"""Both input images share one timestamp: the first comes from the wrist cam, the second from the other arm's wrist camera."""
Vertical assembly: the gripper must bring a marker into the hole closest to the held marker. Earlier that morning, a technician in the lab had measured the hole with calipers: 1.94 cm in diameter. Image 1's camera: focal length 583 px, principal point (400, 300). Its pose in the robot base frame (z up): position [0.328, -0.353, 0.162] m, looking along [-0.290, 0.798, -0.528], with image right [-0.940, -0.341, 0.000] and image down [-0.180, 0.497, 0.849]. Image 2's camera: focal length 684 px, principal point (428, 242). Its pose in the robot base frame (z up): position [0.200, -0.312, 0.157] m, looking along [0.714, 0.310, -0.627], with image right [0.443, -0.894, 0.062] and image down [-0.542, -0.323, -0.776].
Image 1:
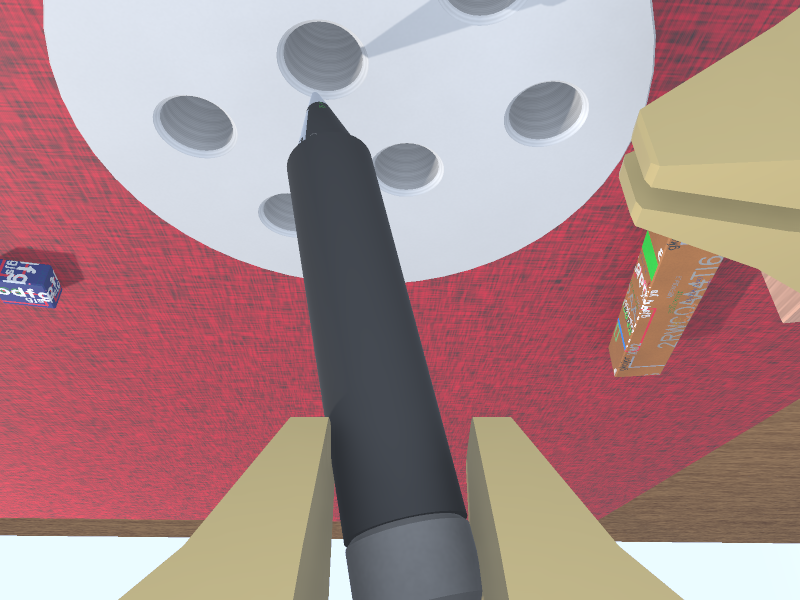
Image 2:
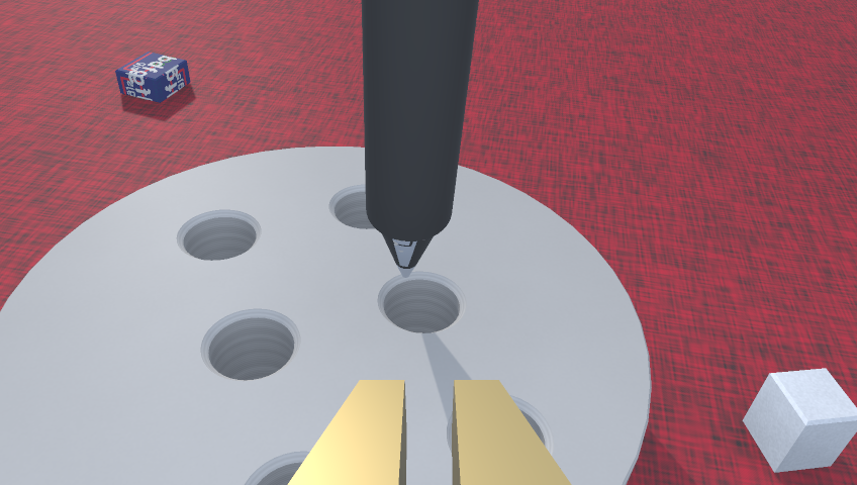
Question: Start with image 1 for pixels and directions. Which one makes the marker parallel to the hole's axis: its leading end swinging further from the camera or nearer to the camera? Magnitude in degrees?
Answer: nearer, 4°
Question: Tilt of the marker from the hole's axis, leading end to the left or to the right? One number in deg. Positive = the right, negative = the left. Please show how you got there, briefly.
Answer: Leading end at (315, 95)
50 mm back along its center line: (348, 253)
If it were straight, that would be at (295, 260)
The difference has a component of 50.8 px to the right
At about 5.04 px/mm, that's 50.8 / 5.04 = 10.1 mm
Its tail end leans asin(10.1 / 50) = 12° that way, so its leading end points to the left
Final answer: -12
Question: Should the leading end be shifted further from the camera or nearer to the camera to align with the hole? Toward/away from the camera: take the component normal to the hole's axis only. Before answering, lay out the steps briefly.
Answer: Image 1: leading end at (315, 95), hole at (322, 62)
Image 2: leading end at (405, 274), hole at (422, 300)
Let g be the gap along the axis, d the offset away from image 1's camera, and s the offset to the right in image 1
s ≈ -1.0 mm
In image 1 it looks 7.8 mm out along the axis: 0.59 g + 0.8 d = 7.8
In image 2 it looks -4.6 mm across the axis (right is positive): -0.96 d - 0.27 s = -4.6
Solving: g = 6.3 mm, d = 5.1 mm
Final answer: nearer
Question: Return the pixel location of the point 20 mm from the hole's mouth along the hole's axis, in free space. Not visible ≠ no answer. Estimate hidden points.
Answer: (316, 118)
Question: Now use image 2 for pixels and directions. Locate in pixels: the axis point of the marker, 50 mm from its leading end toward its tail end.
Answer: (413, 120)
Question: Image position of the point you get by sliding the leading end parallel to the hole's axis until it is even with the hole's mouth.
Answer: (404, 293)
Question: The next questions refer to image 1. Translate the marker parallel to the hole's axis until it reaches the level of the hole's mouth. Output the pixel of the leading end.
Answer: (316, 78)
